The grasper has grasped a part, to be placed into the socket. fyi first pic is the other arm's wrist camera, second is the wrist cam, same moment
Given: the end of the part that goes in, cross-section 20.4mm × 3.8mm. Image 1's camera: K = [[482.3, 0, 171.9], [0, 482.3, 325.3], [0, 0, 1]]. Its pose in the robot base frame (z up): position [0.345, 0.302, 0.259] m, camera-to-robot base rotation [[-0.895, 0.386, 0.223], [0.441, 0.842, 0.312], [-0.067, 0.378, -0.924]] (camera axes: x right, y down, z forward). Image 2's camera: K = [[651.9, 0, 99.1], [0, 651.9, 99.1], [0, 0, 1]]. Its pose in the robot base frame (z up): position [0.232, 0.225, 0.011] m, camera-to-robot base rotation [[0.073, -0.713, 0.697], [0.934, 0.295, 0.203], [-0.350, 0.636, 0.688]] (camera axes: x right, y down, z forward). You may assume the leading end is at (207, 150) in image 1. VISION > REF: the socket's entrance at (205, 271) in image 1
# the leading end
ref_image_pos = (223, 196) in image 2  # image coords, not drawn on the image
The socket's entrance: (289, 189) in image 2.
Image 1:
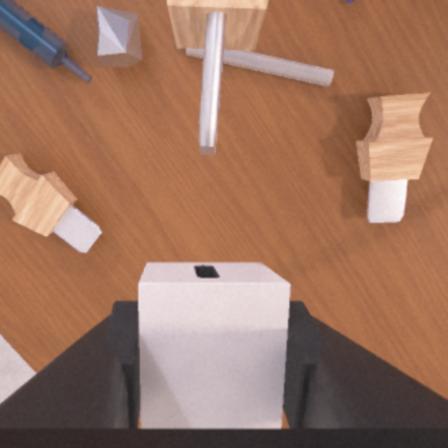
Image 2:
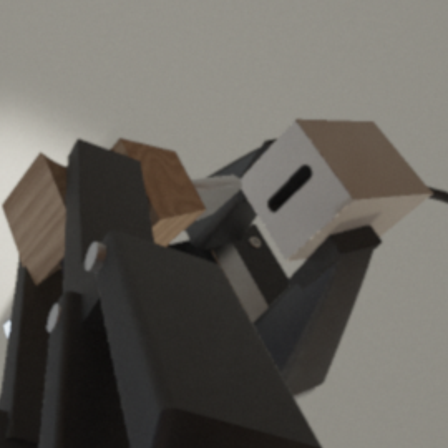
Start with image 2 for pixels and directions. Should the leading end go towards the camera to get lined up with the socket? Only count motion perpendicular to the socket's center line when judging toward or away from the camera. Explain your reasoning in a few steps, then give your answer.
Image 2: leading end at (223, 196), socket at (289, 189)
Image 1: leading end at (207, 150), socket at (205, 271)
Let g be the gap along the axis, d the offset away from image 2's camera, and s the offset downward in image 2
s ≈ 1.1 mm
In image 2 it looks 18.4 mm out along the axis: 0.63 g + 0.78 d = 18.4
In image 1 it looks 26.0 mm out along the axis: 0.99 g - 0.13 d - 0.07 s = 26.0
Solving: g = 26.6 mm, d = 2.1 mm
Answer: Yes
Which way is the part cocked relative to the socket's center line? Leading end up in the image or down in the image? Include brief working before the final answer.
Leading end at (223, 196)
50 mm back along its center line: (85, 214)
If it were straight, that would be at (80, 206)
The difference has a component of 8.9 px down in the image
At about 4.11 px/mm, that's 8.9 / 4.11 = 2.2 mm
Its rear end leans asin(2.2 / 50) = 3° that way, so its leading end points up in the image
Answer: Up
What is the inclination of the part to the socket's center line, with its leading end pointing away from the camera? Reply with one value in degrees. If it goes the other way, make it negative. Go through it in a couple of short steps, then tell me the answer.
Leading end at (223, 196)
50 mm back along its center line: (85, 214)
If it were straight, that would be at (80, 206)
The difference has a component of 4.6 px towards the camera
At about 2.23 px/mm, that's 4.6 / 2.23 = 2.1 mm
Its rear end leans asin(2.1 / 50) = 2° that way, so its leading end points away from the camera
Answer: 2
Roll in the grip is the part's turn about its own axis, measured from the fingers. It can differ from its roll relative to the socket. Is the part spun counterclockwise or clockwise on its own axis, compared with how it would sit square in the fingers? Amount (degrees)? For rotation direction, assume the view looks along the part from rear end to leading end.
13° clockwise
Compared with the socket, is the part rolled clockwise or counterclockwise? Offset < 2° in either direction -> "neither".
Clockwise
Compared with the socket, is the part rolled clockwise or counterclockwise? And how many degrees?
5° clockwise
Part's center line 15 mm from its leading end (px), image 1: (212, 75)
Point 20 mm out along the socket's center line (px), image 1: (207, 182)
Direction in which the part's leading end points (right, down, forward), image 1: [-0.06, 0.97, 0.25]
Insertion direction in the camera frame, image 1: [0.00, 0.97, 0.26]
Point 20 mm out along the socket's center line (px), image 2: (244, 191)
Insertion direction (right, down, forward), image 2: [0.82, 0.04, 0.57]
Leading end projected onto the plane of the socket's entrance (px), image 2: (284, 192)
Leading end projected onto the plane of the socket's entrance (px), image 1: (205, 272)
